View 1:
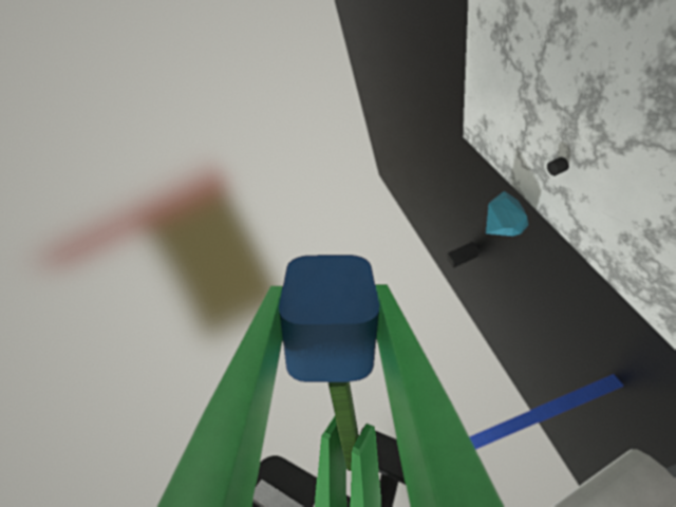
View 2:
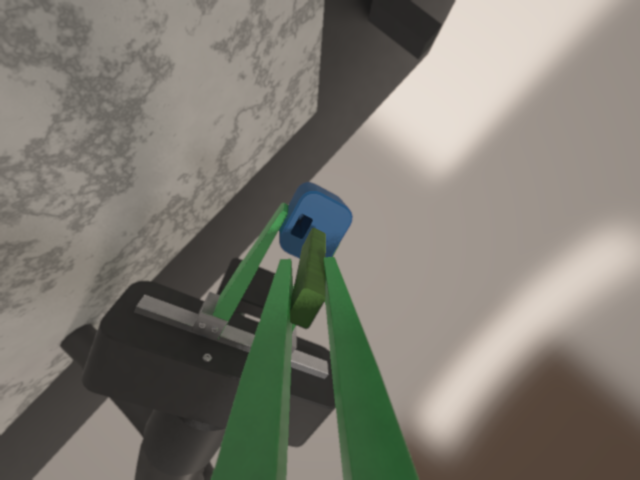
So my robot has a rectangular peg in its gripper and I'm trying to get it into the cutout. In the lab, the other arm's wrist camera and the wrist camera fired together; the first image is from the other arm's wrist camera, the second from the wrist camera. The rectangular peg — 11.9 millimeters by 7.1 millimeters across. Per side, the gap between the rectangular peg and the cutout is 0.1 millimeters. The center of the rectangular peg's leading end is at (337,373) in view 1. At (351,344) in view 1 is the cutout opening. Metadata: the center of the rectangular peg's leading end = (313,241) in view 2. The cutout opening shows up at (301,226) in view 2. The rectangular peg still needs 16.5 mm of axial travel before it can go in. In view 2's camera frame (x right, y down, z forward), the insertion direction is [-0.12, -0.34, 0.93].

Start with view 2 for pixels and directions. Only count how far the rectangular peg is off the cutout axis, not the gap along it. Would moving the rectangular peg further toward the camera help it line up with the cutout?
Yes
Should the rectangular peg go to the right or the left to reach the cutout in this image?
The left
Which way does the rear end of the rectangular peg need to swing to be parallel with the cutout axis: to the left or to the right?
right
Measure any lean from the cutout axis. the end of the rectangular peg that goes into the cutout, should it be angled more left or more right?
left
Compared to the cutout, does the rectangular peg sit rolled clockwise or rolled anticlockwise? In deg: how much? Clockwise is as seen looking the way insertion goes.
2° anticlockwise
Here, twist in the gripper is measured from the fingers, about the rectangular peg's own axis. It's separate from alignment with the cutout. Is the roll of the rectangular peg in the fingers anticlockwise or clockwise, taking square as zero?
clockwise
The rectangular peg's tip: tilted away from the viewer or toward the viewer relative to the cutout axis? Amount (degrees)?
3° away
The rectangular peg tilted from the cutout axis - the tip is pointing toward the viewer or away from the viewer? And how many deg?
3° away
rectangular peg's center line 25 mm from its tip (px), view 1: (345,414)
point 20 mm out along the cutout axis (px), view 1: (349,380)
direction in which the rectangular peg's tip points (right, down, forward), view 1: [-0.13, -0.86, -0.49]
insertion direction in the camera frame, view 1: [0.00, -0.85, -0.53]
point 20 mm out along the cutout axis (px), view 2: (304,240)
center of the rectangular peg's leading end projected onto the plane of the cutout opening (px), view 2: (310,230)
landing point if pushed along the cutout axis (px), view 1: (337,343)
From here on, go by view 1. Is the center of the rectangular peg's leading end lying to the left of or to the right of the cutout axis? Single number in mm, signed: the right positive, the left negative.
-5
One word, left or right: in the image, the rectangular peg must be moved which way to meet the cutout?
right
